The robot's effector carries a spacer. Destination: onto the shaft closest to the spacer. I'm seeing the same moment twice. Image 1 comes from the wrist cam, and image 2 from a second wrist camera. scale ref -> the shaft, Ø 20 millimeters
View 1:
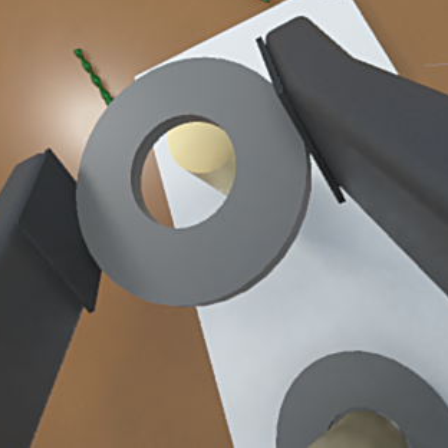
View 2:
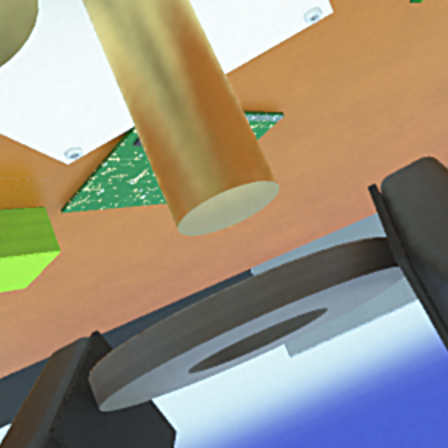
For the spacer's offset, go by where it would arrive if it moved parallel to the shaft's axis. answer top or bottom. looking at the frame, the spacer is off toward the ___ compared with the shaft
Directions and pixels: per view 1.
bottom
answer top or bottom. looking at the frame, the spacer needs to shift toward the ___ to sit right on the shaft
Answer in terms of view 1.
top
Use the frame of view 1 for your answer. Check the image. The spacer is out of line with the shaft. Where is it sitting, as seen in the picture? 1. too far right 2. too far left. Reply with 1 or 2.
1
